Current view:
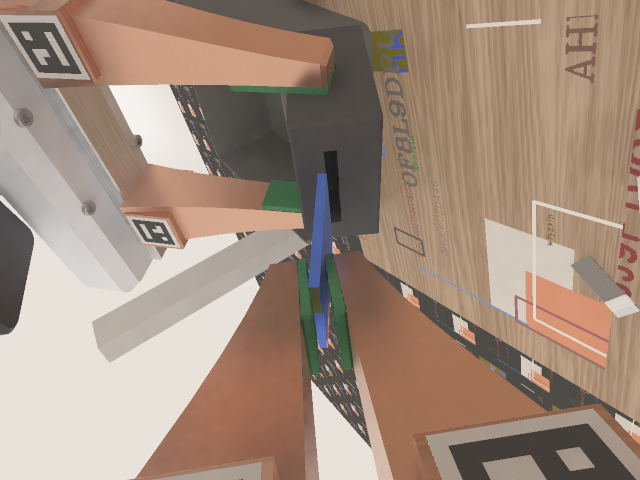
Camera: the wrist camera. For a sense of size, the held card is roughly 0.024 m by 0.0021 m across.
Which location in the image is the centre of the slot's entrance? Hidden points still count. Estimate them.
[333, 189]
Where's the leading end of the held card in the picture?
[325, 209]
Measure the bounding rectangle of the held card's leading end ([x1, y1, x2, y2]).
[317, 172, 332, 240]
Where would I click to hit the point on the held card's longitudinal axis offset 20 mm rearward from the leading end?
[322, 273]
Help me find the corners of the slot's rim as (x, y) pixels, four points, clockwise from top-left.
[323, 151], [337, 150], [341, 221], [330, 222]
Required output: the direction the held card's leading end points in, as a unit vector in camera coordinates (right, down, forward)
[0.05, -0.75, 0.65]
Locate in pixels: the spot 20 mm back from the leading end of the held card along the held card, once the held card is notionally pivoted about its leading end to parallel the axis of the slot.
[331, 274]
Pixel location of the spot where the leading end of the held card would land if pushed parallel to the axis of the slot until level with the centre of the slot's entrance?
[324, 196]
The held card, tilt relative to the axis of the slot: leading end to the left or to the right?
Right
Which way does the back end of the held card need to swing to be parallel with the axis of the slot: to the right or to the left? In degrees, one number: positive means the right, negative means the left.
+6
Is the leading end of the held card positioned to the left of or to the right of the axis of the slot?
Left
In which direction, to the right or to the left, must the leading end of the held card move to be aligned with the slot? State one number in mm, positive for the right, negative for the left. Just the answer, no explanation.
+2.4
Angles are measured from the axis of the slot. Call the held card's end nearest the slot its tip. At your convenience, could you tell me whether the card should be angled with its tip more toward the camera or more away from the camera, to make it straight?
Toward
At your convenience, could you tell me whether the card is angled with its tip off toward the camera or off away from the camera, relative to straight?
Away
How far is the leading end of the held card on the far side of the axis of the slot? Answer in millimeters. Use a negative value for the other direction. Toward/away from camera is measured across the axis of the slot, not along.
+2.2
